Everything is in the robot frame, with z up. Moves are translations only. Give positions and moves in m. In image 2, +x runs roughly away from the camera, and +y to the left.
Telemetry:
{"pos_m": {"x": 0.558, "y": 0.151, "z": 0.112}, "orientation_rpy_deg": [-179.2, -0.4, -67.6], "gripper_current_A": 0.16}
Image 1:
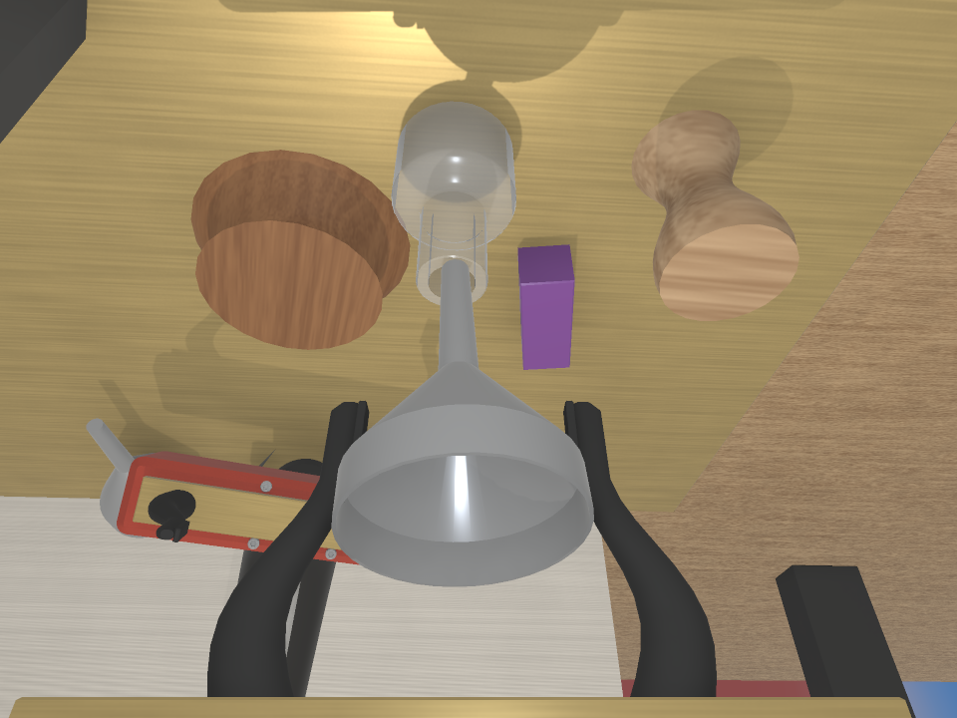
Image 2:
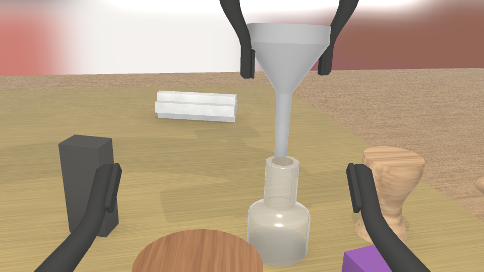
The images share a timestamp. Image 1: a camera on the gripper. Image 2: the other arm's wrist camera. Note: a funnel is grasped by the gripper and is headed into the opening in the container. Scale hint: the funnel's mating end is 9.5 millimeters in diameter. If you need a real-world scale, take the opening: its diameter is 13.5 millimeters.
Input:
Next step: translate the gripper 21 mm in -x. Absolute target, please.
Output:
{"x": 0.537, "y": 0.151, "z": 0.112}
